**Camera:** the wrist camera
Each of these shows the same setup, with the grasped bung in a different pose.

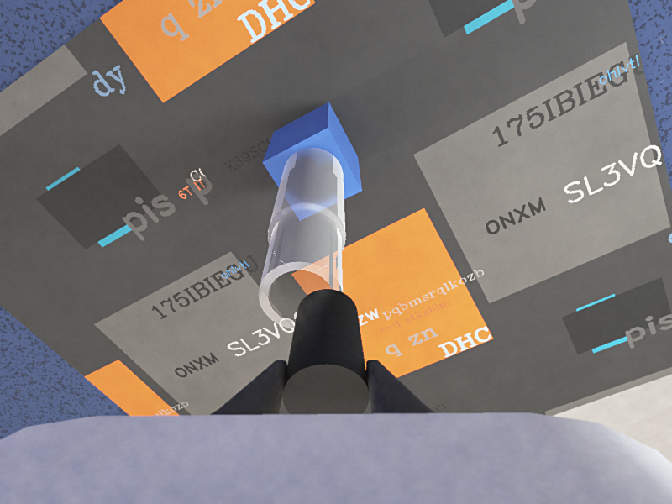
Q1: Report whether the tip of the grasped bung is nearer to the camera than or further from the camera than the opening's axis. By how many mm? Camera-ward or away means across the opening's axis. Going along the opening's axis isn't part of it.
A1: Further, 1.9 mm

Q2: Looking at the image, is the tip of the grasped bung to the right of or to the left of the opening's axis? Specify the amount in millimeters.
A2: Right, 9.2 mm
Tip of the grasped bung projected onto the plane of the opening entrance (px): (327, 303)

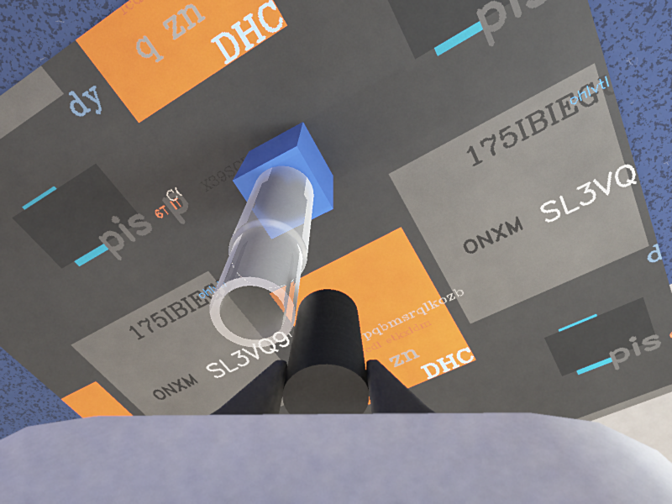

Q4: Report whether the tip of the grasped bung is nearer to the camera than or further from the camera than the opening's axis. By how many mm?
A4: Nearer, 4.5 mm

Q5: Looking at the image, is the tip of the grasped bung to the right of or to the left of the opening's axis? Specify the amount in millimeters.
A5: Right, 24.6 mm
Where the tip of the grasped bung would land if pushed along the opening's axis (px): (327, 312)

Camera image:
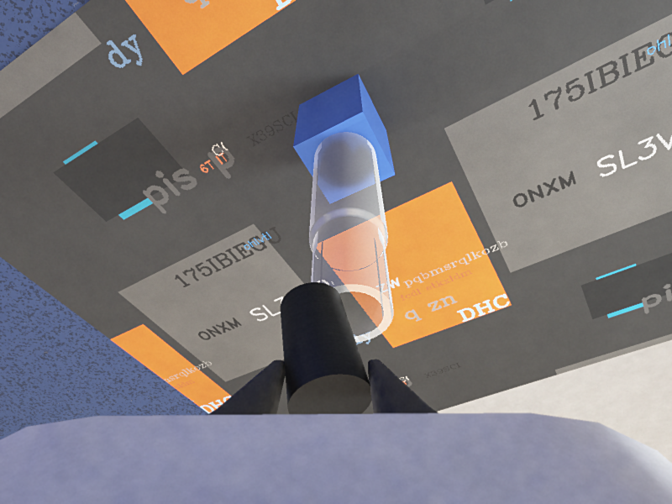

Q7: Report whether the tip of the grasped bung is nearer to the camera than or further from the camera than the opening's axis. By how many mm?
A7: Nearer, 7.4 mm

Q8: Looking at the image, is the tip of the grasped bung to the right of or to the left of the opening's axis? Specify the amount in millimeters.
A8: Left, 13.4 mm
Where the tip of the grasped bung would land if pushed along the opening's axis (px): (311, 299)

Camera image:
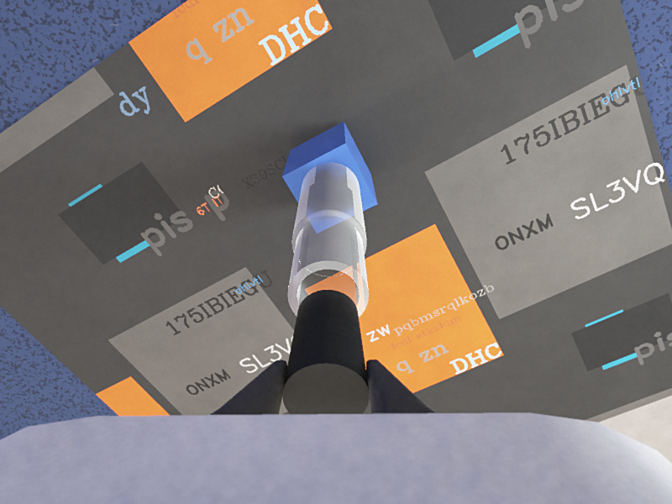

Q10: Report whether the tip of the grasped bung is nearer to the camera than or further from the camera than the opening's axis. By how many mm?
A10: 0.0 mm

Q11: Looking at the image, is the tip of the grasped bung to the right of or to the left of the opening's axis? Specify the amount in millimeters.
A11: 0.0 mm
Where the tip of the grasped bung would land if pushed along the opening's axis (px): (328, 296)

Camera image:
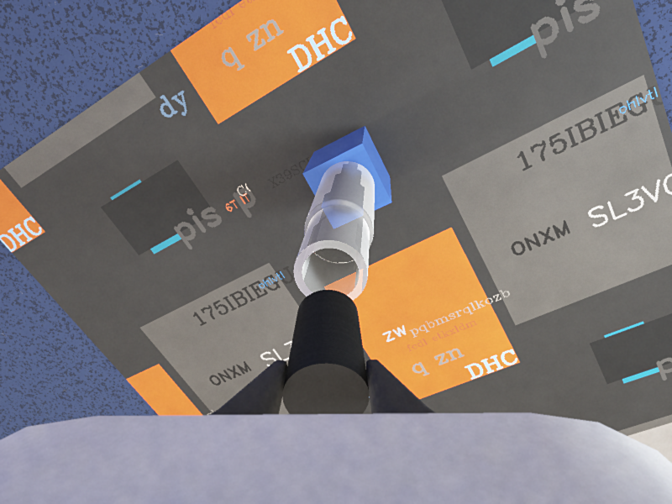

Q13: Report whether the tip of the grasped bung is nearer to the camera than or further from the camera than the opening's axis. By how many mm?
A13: Further, 0.3 mm

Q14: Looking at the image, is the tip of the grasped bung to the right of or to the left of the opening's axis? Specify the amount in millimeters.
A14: Right, 1.8 mm
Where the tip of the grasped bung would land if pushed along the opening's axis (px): (334, 275)
